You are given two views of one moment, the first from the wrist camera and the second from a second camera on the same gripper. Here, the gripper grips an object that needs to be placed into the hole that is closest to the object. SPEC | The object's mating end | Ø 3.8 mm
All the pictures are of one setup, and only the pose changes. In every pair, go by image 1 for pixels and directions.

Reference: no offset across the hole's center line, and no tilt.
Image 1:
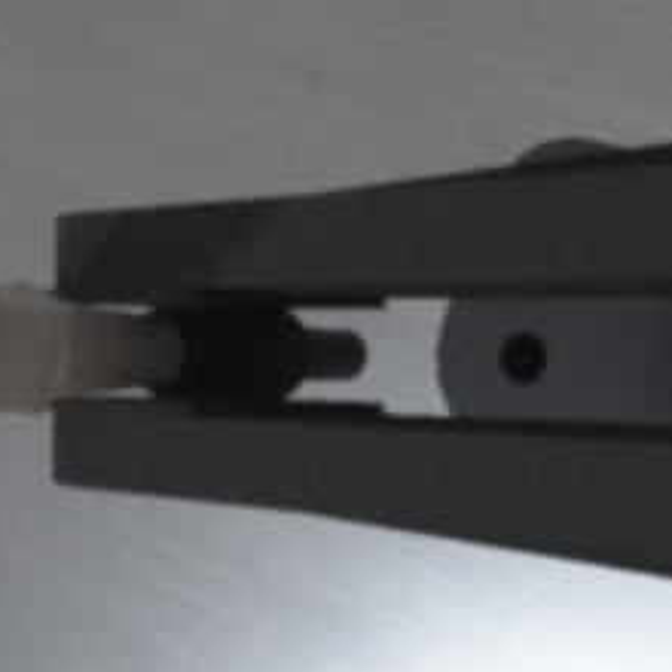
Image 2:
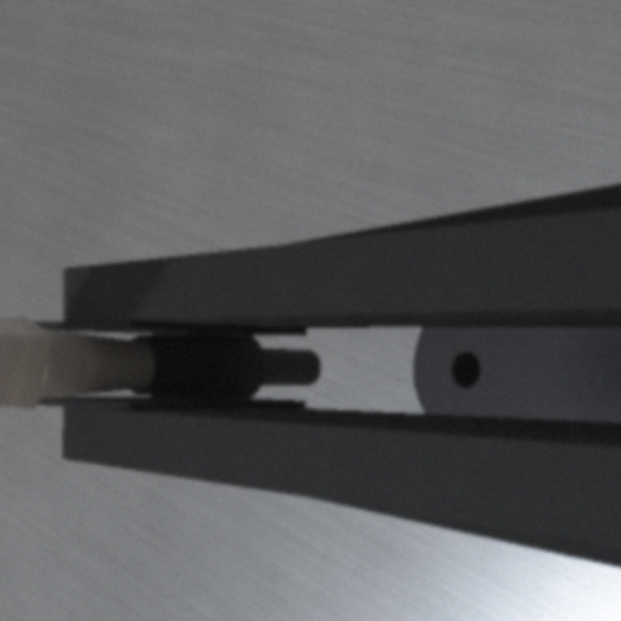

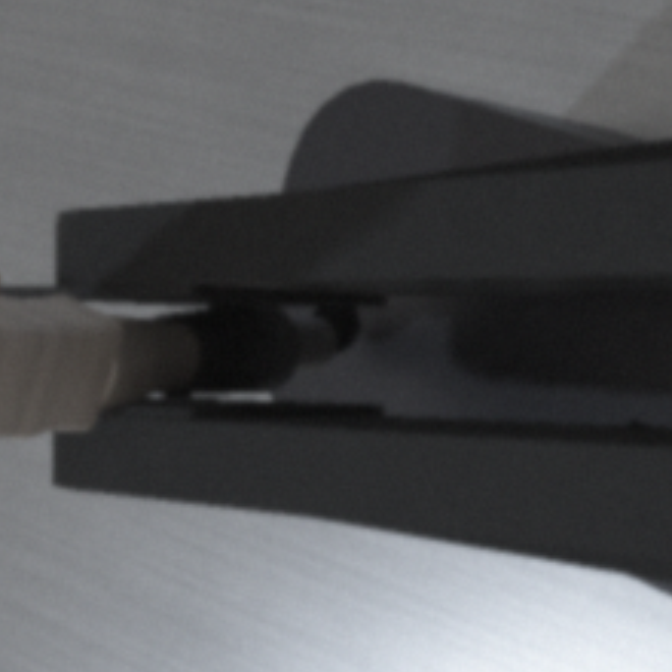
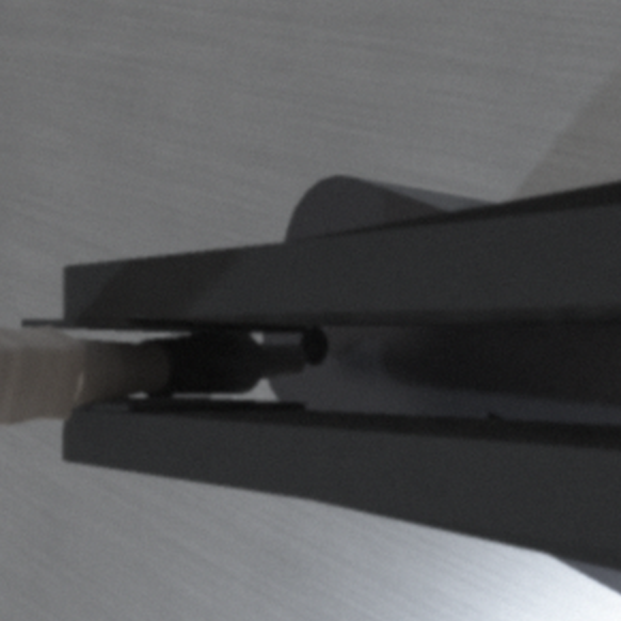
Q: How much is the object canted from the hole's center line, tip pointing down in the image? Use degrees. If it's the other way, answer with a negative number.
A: -3
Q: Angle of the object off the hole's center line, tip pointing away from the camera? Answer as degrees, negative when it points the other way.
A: 10
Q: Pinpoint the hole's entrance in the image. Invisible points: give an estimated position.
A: (334, 324)
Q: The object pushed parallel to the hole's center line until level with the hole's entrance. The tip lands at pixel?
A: (347, 344)
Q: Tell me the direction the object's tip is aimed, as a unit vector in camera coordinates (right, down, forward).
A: [0.51, -0.08, 0.85]

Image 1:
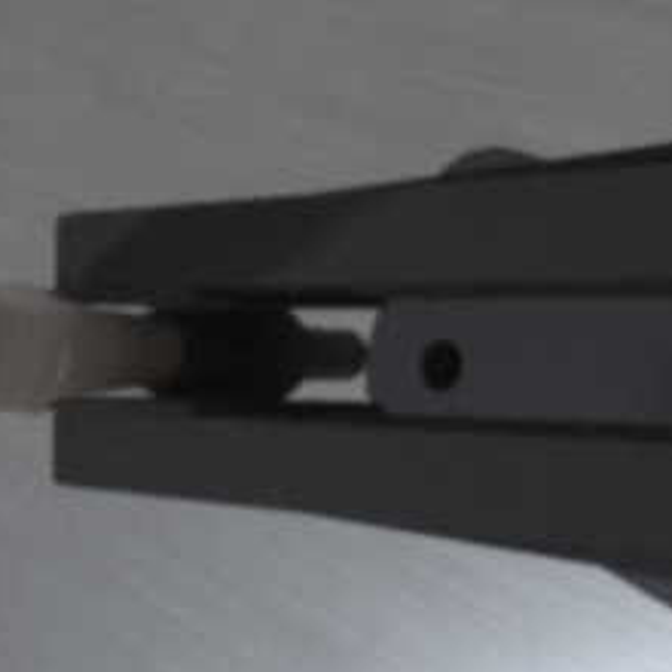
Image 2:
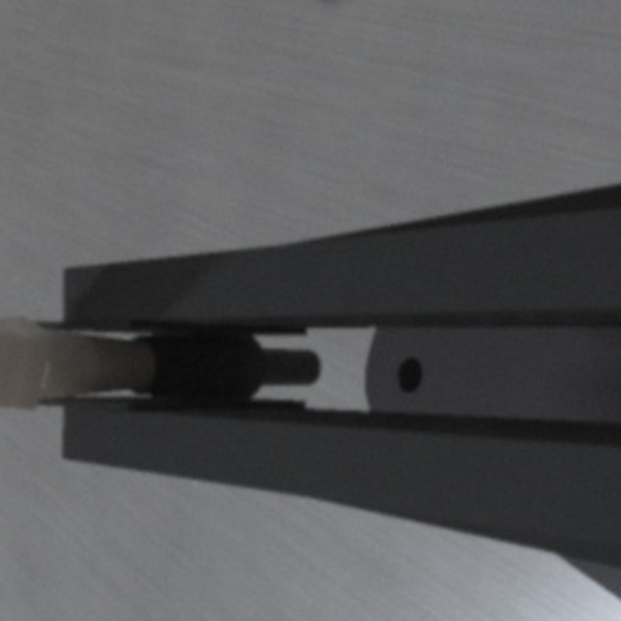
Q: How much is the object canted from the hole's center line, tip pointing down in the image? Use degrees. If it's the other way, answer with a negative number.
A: -3
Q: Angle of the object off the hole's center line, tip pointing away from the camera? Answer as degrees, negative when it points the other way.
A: 7
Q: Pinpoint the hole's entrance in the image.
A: (441, 365)
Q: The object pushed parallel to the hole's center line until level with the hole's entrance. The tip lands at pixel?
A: (520, 375)
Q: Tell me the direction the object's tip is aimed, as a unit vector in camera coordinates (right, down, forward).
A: [0.65, -0.03, 0.76]
